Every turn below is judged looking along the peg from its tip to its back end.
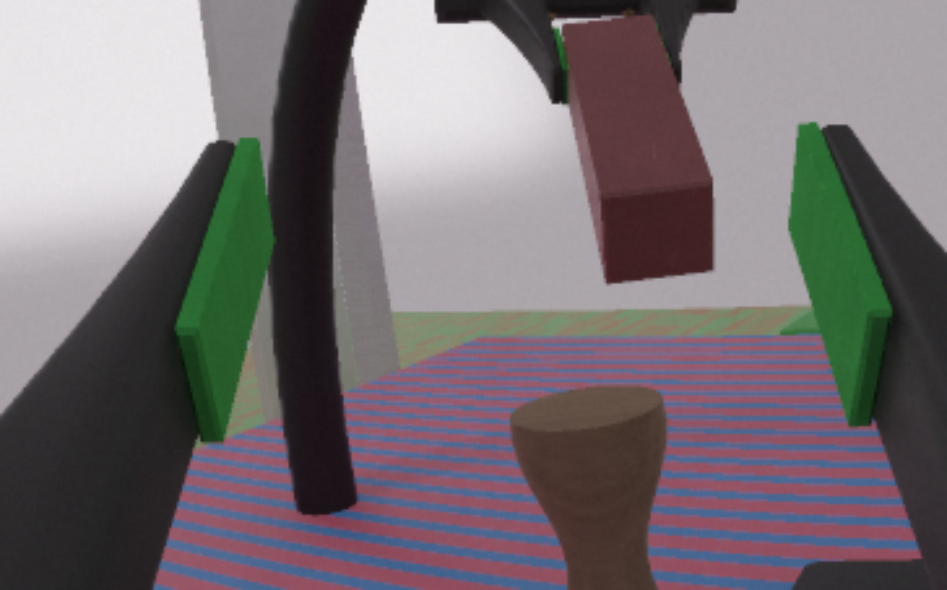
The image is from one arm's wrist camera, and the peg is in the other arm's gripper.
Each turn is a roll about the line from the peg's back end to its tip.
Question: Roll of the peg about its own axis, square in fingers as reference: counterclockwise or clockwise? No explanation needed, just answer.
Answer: counterclockwise
